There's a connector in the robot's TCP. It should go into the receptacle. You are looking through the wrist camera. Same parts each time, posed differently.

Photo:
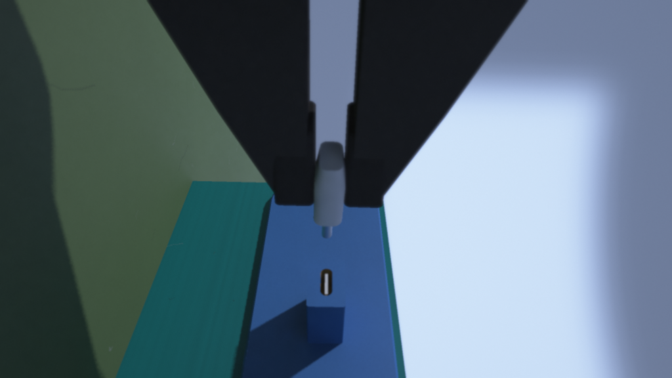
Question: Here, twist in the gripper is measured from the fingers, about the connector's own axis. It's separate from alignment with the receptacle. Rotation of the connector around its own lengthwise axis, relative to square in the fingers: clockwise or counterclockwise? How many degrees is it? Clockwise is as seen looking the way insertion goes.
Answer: 0.1 degrees clockwise
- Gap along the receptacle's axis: 16 mm

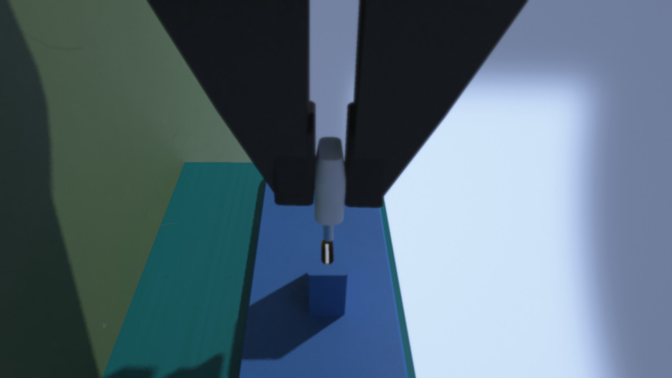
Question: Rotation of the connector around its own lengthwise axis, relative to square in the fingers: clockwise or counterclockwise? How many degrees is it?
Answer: 2.2 degrees counterclockwise
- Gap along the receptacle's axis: 8 mm

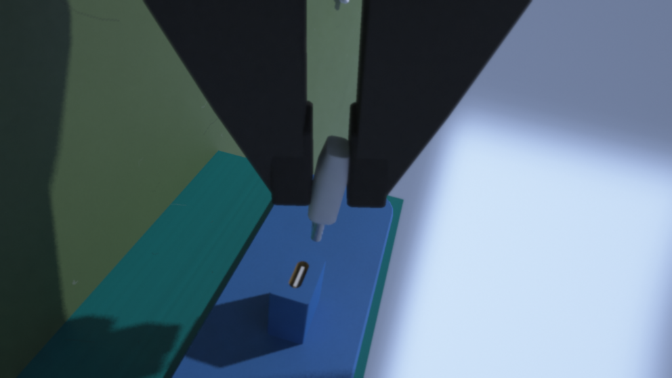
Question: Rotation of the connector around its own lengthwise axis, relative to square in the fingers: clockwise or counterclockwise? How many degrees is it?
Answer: 0.5 degrees counterclockwise
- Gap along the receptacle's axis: 10 mm

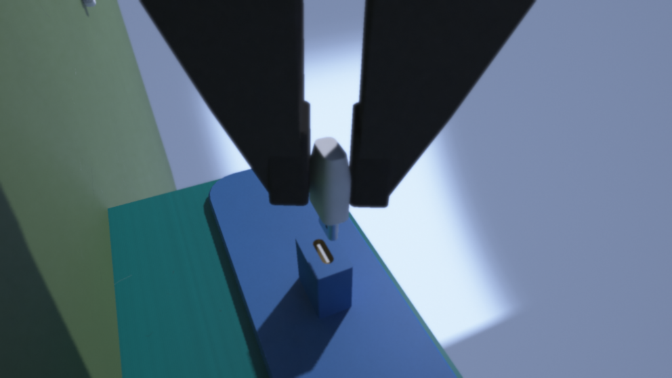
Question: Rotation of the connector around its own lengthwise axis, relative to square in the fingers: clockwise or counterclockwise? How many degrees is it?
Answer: 23.7 degrees counterclockwise
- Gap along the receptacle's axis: 7 mm

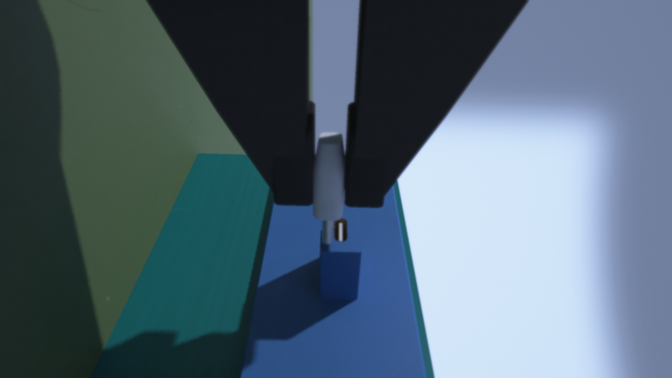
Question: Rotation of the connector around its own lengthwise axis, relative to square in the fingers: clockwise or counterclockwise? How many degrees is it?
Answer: 4.1 degrees clockwise
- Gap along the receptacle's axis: 1 mm

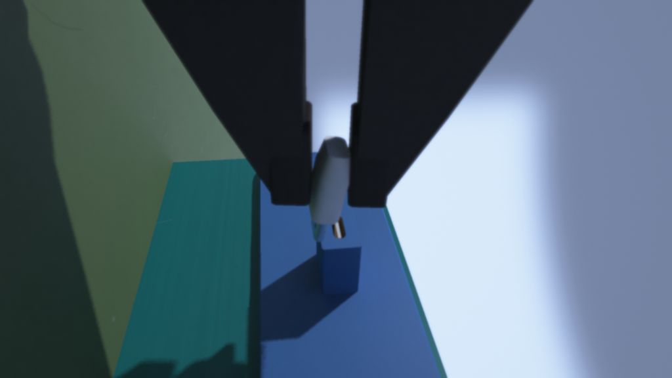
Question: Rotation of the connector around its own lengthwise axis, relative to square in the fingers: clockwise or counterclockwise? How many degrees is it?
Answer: 9.3 degrees counterclockwise
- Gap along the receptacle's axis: 3 mm

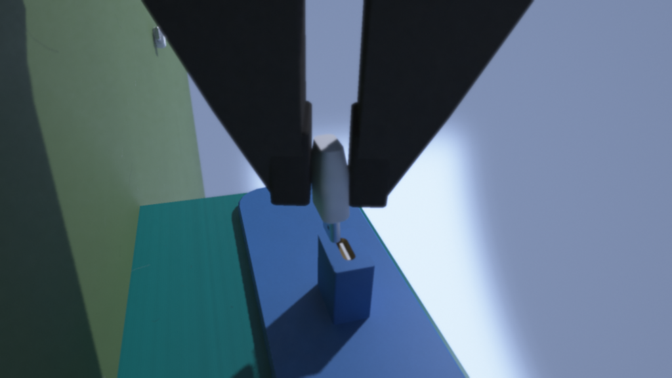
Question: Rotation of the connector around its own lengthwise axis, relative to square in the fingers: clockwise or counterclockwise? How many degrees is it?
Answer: 17.8 degrees counterclockwise
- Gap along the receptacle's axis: 4 mm
